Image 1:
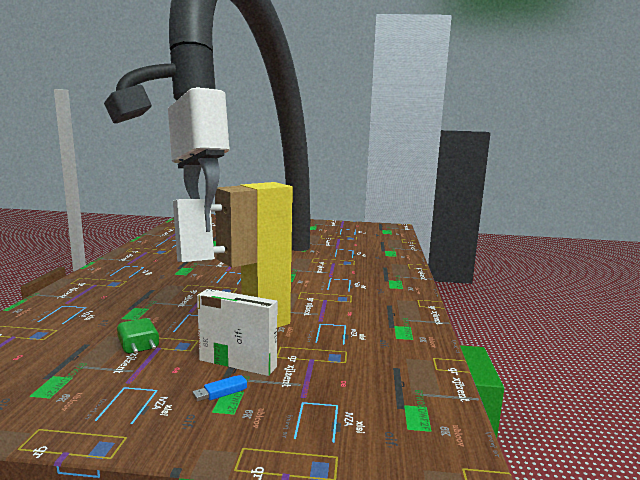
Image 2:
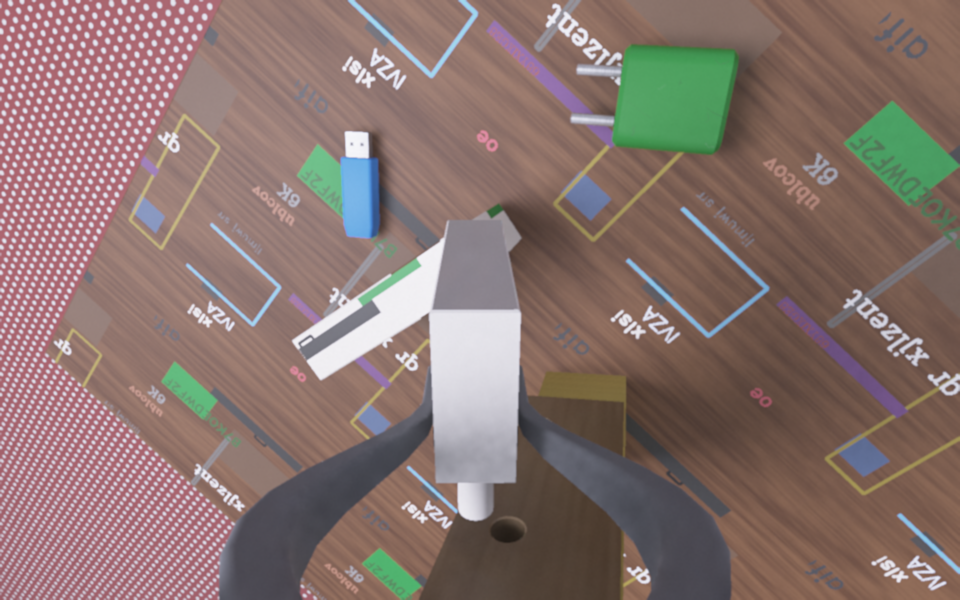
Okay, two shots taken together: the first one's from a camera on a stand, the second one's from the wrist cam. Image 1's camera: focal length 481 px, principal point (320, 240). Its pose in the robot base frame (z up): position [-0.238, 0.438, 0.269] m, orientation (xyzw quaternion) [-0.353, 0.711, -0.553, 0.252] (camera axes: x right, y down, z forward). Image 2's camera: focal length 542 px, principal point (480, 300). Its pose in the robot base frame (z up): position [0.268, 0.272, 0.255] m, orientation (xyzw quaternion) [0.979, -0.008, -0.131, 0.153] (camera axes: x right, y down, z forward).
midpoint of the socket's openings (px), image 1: (225, 230)
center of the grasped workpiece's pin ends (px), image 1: (222, 228)
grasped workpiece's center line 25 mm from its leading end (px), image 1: (200, 229)
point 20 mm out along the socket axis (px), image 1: (209, 232)
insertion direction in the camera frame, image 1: [0.78, -0.14, 0.61]
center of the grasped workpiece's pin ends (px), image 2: (475, 443)
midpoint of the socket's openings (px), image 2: (525, 468)
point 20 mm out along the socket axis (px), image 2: (523, 401)
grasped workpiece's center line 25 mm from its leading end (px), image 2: (475, 356)
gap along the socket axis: 10 mm
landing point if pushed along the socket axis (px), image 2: (477, 477)
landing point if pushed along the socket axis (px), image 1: (230, 227)
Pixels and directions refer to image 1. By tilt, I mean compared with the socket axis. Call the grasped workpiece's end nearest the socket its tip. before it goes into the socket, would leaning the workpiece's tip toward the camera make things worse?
yes
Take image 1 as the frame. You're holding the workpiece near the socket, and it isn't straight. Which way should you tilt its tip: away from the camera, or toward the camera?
away
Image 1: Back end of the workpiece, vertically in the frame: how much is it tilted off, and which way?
4.3°, up
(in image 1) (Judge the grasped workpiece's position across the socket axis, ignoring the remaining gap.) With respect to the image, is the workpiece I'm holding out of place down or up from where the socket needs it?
up
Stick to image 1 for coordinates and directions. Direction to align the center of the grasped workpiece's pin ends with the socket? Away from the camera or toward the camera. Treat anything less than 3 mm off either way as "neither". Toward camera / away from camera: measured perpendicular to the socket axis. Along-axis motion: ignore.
away
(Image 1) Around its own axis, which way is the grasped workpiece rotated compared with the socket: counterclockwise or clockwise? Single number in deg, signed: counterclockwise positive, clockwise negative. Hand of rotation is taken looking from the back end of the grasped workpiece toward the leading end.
15.2
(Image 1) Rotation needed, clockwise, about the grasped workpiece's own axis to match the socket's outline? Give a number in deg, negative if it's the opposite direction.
15.2
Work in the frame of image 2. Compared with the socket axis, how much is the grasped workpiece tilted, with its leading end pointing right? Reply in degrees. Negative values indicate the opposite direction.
-3.2
